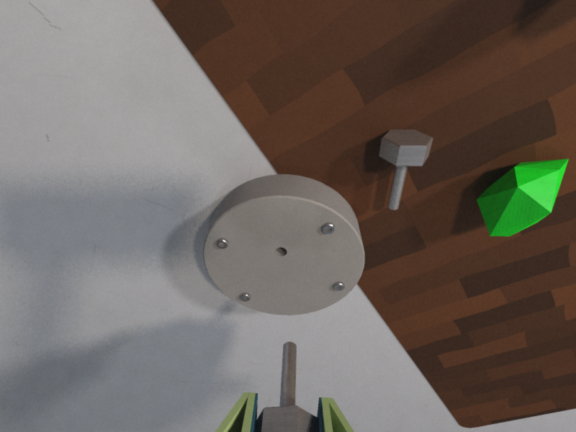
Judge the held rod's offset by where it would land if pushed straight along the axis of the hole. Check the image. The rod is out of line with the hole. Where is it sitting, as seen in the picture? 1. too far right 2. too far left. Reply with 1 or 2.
1
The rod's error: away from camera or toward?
Away from the camera.
